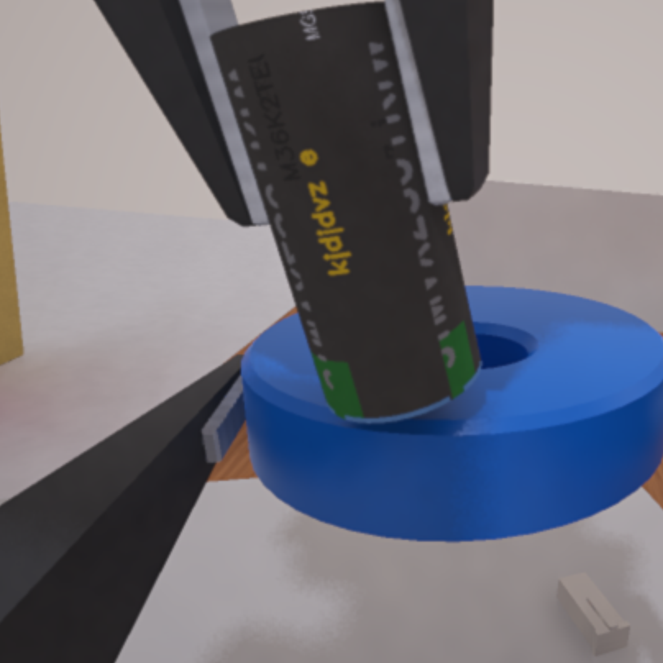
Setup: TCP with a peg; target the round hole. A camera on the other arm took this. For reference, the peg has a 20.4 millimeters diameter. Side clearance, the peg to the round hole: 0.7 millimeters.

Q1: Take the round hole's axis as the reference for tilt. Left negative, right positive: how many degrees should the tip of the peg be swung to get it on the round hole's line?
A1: -11°
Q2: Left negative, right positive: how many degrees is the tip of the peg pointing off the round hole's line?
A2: 11°
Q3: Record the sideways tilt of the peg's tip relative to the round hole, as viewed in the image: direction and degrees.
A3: Right, 11°
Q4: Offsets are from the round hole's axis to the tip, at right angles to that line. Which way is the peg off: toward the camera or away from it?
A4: Toward the camera, 25.0 mm.
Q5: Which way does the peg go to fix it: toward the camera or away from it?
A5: Away from the camera, 25.0 mm.
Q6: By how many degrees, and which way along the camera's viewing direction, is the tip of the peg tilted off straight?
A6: 6° away from the camera
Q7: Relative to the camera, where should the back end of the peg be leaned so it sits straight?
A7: Away from the camera
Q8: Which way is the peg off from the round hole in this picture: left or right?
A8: left
